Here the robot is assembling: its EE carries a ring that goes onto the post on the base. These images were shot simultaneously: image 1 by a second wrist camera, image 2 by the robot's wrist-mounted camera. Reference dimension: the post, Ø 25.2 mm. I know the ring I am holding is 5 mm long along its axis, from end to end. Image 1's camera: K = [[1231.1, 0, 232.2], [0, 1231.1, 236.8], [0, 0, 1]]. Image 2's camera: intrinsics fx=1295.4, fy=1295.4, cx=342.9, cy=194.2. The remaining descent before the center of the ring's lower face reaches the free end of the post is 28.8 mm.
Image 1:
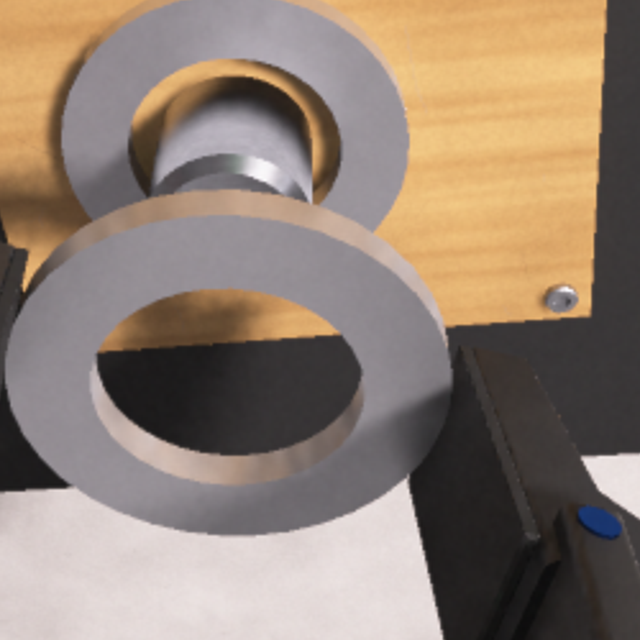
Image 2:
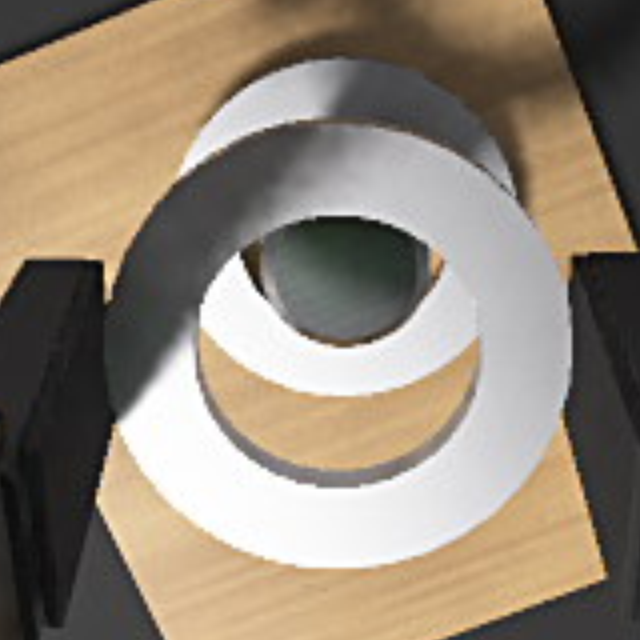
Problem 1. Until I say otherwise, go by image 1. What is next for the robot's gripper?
It's lined up and straight, so push it straight on.
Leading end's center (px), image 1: (229, 364)
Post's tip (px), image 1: (228, 231)
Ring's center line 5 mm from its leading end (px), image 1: (227, 391)
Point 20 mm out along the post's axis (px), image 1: (222, 319)
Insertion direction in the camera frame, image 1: [0.04, -0.60, 0.80]
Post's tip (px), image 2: (345, 270)
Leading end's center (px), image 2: (338, 340)
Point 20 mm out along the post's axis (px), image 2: (347, 315)
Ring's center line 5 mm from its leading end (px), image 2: (338, 354)
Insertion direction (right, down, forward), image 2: [-0.01, -0.23, 0.97]
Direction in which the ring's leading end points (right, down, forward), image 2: [0.00, -0.22, 0.97]
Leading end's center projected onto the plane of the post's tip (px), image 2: (337, 273)
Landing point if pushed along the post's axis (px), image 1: (237, 232)
